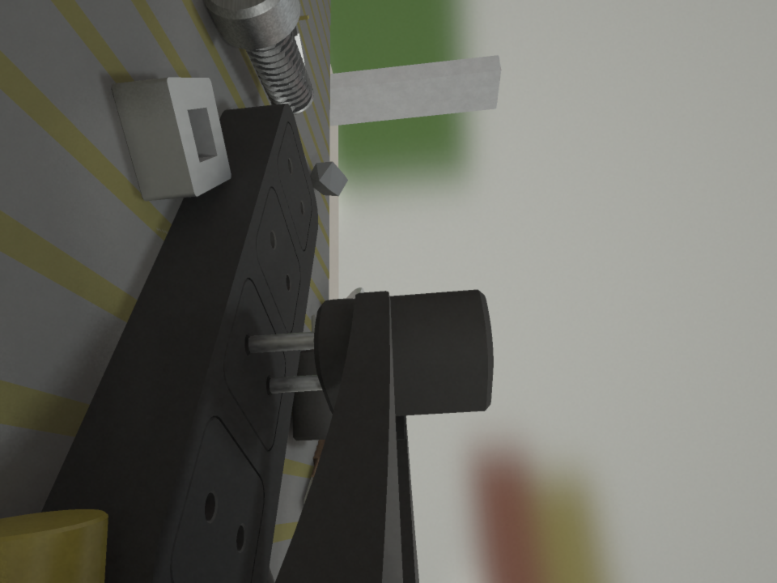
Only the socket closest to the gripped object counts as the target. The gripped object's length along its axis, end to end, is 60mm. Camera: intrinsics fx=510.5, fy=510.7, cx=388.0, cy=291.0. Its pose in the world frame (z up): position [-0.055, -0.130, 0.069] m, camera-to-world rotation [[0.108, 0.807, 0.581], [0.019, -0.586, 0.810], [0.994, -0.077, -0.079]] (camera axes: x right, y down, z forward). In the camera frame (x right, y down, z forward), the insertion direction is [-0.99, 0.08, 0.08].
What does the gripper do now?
It's lined up and straight, so push it straight in.

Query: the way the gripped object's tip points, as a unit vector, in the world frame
[0.00, 0.00, -1.00]

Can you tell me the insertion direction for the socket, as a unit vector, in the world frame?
[0.00, 0.00, -1.00]

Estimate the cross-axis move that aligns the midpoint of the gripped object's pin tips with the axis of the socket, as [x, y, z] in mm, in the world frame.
[0.0, 0.0, 0.0]
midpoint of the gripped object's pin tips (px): (260, 366)
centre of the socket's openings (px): (259, 366)
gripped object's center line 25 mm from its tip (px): (352, 360)
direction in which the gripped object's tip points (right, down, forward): [-0.99, 0.08, 0.08]

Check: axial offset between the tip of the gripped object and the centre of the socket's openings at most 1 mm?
yes
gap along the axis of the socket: 0.2 mm
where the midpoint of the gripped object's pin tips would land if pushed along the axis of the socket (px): (259, 366)
